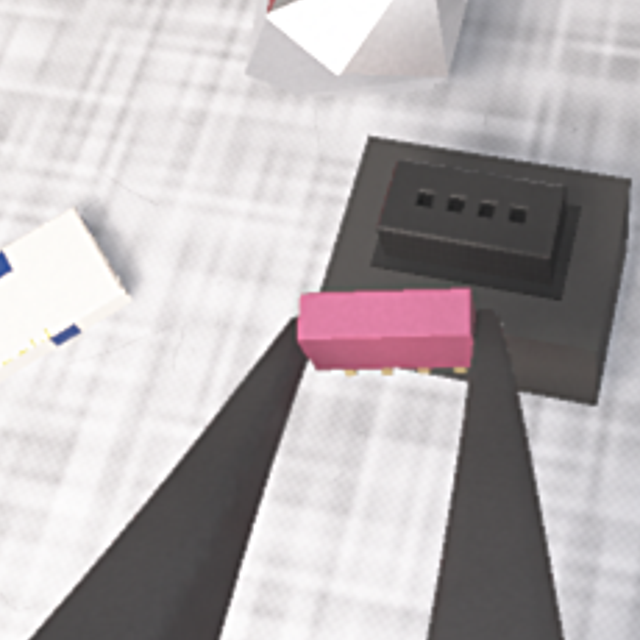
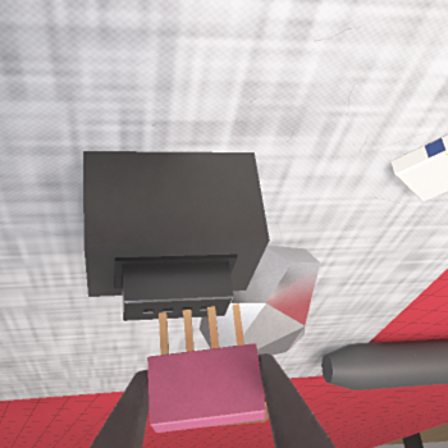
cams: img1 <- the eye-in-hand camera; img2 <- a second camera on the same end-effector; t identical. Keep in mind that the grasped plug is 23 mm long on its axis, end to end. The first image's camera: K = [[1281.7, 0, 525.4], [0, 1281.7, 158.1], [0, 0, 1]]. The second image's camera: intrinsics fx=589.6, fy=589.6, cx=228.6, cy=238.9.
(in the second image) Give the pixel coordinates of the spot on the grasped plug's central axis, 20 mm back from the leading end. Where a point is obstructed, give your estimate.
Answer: (207, 406)
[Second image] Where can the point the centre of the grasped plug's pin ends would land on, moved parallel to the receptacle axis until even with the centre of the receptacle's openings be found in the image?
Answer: (193, 251)
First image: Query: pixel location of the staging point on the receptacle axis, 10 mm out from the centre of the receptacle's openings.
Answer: (465, 177)
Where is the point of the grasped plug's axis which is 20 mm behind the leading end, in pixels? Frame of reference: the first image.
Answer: (387, 321)
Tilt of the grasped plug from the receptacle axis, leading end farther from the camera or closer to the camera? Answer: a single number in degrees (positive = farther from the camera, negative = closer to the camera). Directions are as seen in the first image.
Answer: 2
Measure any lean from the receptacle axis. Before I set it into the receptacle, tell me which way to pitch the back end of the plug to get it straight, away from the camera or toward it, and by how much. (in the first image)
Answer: Away from the camera by 2°
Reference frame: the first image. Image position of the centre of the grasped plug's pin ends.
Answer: (406, 369)
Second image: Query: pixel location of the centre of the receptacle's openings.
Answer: (177, 309)
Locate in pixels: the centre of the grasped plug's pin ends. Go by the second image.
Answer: (199, 309)
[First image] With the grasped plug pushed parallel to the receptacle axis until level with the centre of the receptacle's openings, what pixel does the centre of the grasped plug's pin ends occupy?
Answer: (418, 400)
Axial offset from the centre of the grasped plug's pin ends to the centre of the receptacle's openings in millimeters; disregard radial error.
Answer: 13.6 mm
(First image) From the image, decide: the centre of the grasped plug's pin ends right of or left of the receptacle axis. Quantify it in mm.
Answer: Left, 15.4 mm
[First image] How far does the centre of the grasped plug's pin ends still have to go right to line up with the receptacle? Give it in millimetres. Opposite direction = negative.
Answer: 15.4
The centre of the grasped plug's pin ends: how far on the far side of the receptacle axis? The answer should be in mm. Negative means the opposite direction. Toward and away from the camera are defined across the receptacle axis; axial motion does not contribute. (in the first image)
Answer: -29.1
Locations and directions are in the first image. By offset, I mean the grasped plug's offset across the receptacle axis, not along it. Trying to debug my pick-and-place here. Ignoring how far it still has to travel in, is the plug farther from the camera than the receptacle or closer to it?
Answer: Closer
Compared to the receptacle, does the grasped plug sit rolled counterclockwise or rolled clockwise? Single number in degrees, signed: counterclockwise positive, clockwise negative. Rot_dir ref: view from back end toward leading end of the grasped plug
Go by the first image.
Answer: 13
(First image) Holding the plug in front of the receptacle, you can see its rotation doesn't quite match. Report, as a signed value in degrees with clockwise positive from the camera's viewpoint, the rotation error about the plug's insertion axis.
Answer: -13 degrees
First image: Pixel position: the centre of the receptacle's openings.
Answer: (471, 206)
